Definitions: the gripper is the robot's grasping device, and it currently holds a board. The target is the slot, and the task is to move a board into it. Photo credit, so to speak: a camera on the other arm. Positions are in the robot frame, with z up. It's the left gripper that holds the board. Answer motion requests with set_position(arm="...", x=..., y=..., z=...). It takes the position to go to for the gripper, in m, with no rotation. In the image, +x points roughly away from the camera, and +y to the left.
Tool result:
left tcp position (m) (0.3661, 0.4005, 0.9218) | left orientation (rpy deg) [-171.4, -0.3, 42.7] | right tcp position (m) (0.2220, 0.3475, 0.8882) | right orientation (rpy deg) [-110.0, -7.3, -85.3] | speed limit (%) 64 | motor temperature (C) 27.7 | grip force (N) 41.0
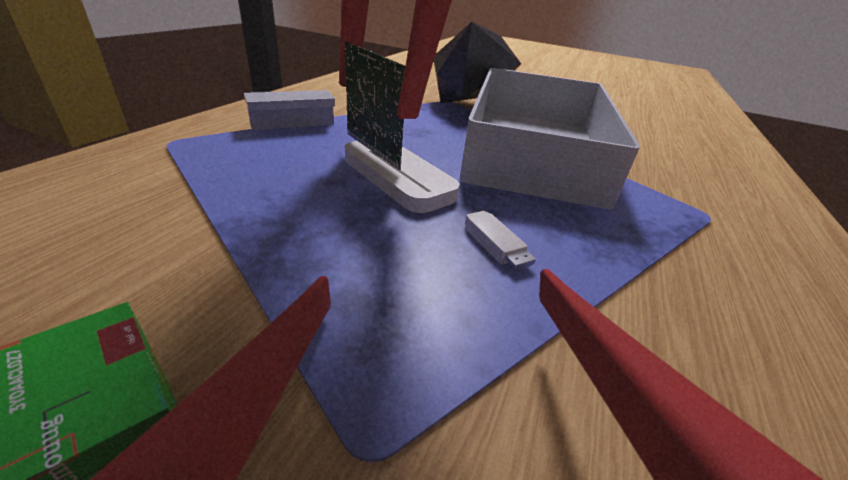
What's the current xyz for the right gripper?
(0.2220, 0.3475, 0.8882)
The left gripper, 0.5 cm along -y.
set_position(arm="left", x=0.3661, y=0.3955, z=0.9218)
